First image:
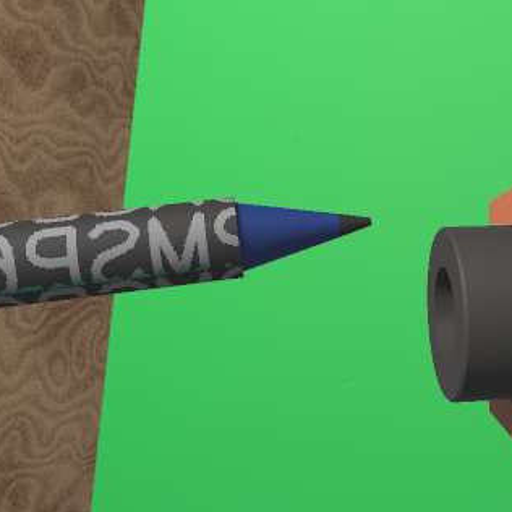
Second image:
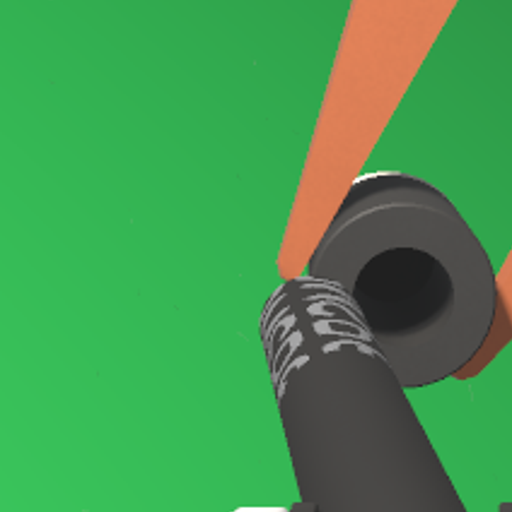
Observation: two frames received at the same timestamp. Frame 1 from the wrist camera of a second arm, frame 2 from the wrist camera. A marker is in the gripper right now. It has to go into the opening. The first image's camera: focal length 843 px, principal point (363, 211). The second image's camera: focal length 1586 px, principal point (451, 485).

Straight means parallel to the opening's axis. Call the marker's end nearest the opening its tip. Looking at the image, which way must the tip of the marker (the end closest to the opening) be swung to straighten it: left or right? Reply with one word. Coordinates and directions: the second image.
right
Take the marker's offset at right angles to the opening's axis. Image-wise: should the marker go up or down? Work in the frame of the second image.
Down
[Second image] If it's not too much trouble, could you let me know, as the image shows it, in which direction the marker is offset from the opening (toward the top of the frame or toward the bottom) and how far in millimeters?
Toward the top of the frame, 3 mm
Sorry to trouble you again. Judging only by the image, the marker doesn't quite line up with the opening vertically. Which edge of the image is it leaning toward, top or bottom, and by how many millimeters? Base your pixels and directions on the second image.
Top, 3 mm
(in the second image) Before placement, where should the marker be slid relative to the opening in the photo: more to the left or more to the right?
It should be slid more to the right.
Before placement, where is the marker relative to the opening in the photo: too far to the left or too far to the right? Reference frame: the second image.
It's too far to the left.
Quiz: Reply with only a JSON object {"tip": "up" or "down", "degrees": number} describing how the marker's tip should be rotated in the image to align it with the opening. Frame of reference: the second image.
{"tip": "down", "degrees": 2.3}
